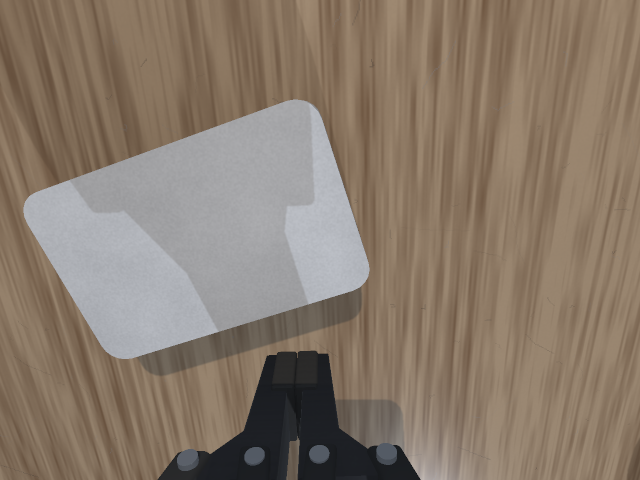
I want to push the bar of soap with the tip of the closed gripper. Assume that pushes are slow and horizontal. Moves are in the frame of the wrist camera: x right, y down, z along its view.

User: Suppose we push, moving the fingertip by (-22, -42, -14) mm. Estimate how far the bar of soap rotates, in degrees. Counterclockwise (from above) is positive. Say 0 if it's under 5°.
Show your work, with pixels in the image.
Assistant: The push goes from (298, 376) to (222, 252).
In the image, it goes mostly up.
The center of mass is at (212, 230). Projected to the push's height, it's at (209, 233).
The push's line passes through the center of mass.
Pushing up, through the center of mass, slides it with almost no turn.
Answer: 0
